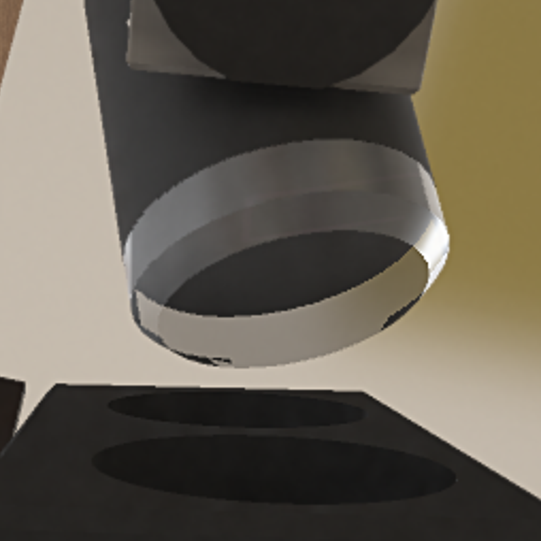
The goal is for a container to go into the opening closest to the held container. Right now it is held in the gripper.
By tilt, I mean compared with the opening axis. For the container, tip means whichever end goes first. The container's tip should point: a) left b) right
a
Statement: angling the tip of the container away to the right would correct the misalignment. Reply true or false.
false
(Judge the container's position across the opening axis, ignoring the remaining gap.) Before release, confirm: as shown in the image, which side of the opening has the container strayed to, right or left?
Right
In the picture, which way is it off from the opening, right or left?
right
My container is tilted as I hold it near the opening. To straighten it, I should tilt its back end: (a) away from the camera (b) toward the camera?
b
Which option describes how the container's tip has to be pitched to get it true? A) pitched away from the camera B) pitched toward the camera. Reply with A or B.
A
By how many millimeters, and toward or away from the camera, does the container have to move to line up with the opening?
2 mm toward the camera.
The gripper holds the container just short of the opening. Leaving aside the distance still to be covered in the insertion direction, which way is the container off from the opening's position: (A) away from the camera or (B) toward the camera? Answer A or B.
A
